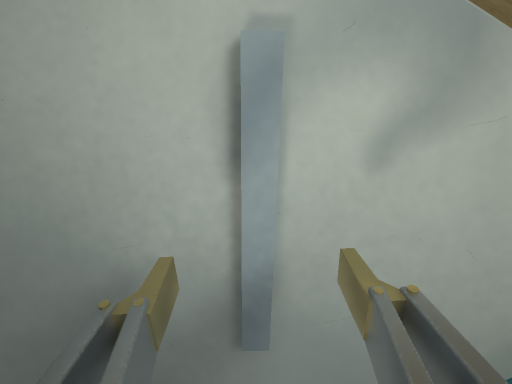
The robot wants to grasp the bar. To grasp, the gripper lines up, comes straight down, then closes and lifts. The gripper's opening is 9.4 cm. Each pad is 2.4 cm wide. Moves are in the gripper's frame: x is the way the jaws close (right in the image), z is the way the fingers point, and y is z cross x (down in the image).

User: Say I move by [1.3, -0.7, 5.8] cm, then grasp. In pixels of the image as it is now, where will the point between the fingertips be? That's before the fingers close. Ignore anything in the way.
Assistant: [272, 212]

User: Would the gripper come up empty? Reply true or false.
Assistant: false
